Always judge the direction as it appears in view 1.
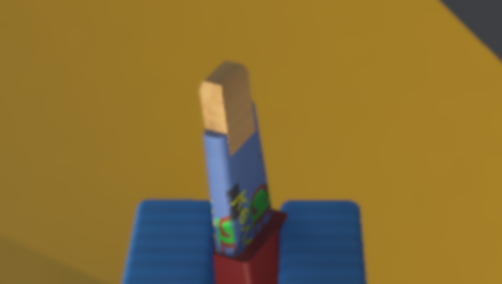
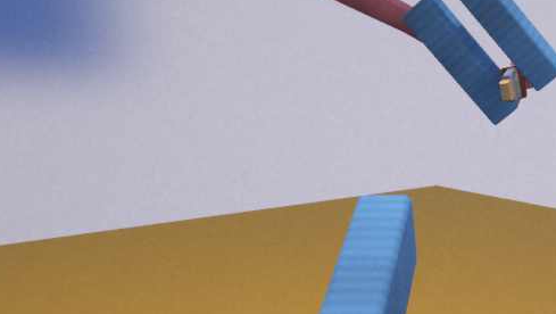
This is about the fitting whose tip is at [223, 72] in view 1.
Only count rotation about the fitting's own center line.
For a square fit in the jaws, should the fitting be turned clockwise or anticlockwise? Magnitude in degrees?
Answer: Anticlockwise, 29 degrees

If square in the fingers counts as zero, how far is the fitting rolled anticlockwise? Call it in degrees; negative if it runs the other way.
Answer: -29
